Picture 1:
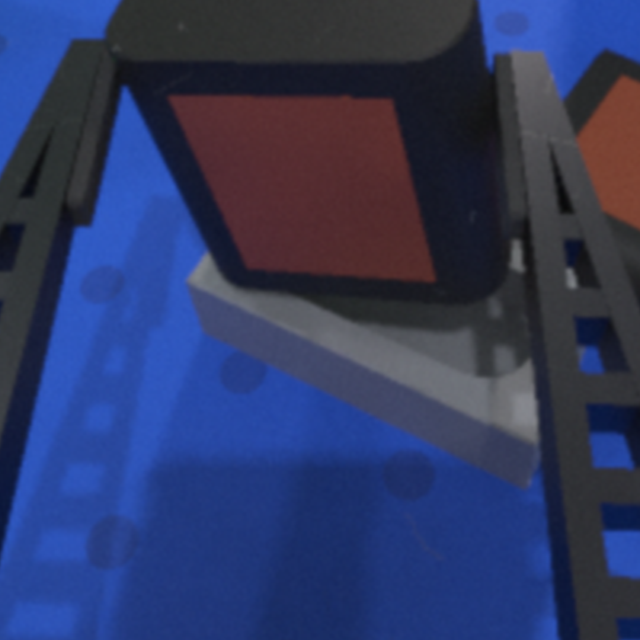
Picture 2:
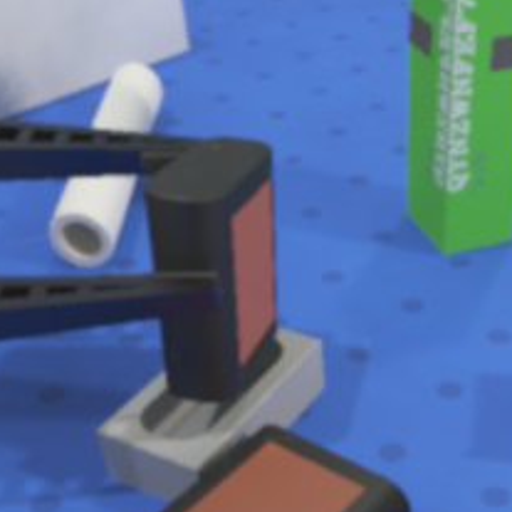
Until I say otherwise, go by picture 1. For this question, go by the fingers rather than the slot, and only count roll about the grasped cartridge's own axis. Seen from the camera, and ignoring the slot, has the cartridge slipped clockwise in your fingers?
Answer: Yes
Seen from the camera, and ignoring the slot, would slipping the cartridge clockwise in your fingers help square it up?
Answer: No
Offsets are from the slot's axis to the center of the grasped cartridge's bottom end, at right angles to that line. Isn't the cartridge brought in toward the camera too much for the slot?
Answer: No
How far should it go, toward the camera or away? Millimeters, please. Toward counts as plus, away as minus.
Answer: +2 mm
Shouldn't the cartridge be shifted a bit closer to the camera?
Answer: Yes
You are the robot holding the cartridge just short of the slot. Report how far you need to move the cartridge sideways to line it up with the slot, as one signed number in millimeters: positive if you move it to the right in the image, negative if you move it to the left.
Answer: +4 mm
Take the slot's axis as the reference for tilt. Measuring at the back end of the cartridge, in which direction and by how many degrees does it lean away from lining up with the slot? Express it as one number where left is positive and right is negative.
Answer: +8°
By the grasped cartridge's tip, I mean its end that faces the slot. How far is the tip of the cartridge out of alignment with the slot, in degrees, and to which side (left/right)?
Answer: 8 degrees, right
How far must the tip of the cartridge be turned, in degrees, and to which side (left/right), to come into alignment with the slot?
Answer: 8 degrees, left
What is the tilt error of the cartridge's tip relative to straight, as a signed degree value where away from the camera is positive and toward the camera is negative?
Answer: -4°
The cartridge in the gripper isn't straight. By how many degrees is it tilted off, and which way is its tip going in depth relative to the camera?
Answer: 4°, tip toward the camera
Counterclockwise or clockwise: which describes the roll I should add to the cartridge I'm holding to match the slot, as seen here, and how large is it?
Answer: Clockwise, 16°.
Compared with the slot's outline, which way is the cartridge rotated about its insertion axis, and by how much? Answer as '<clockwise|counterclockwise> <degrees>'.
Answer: counterclockwise 16
